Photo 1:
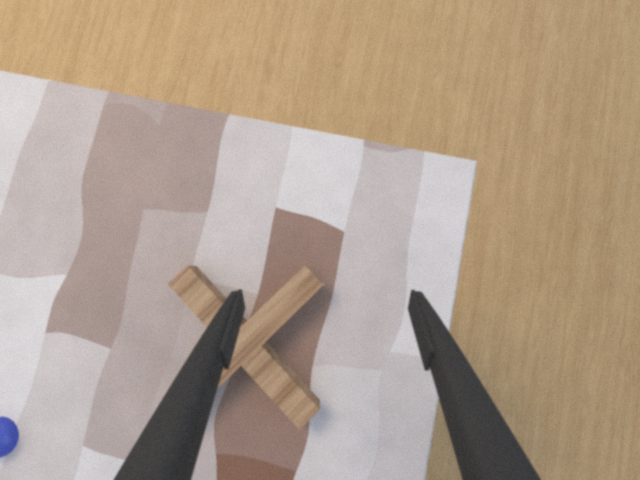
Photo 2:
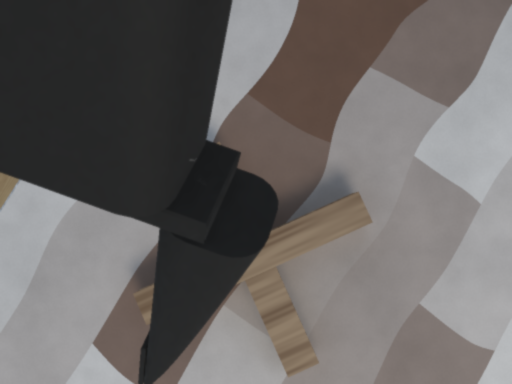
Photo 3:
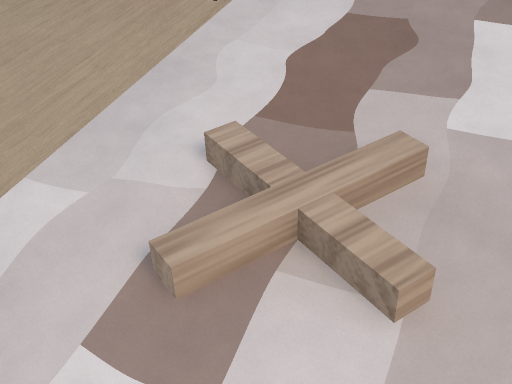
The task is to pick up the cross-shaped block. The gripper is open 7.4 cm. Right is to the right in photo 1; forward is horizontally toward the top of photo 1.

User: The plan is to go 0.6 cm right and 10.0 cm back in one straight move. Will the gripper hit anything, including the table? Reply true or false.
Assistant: false
